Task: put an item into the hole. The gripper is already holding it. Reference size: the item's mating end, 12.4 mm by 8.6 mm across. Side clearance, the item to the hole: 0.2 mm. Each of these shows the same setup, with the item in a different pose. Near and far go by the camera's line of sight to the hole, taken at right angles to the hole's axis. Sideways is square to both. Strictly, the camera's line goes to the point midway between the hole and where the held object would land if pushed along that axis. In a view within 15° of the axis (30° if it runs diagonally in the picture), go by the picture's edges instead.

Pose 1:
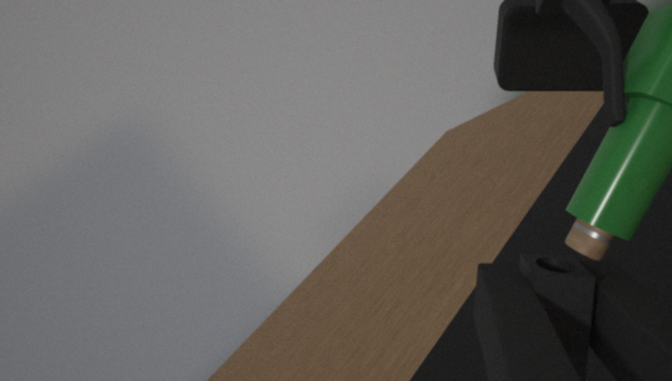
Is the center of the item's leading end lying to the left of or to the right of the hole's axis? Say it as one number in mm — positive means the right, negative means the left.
6
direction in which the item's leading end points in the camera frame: [-0.39, 0.90, 0.20]

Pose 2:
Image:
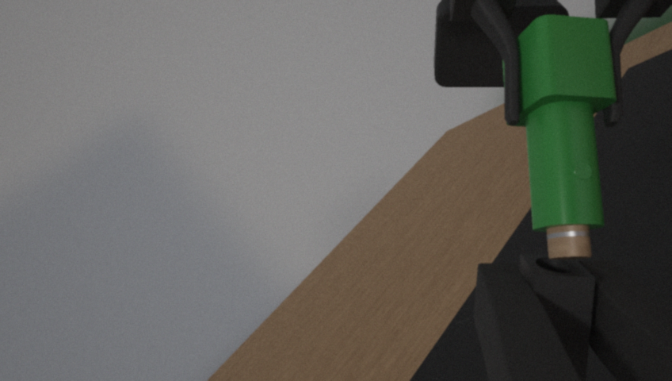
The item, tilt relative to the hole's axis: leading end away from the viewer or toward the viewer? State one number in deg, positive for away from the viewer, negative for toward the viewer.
-20
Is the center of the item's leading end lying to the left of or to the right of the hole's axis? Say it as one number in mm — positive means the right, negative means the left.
3
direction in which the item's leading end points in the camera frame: [-0.02, 0.98, -0.21]

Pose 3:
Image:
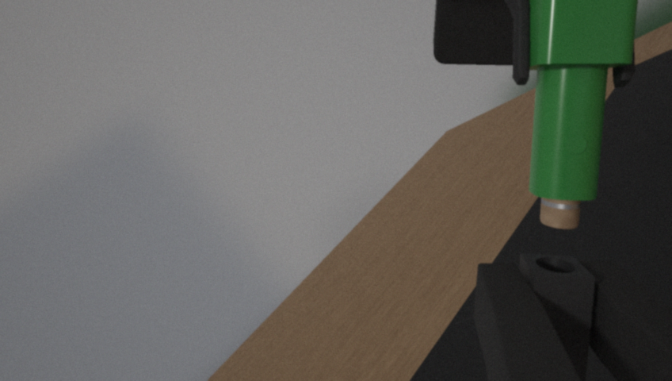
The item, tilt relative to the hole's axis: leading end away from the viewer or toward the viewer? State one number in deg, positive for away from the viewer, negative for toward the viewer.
0
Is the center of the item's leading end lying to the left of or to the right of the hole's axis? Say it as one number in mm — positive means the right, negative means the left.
0
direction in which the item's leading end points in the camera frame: [-0.01, 0.99, 0.16]
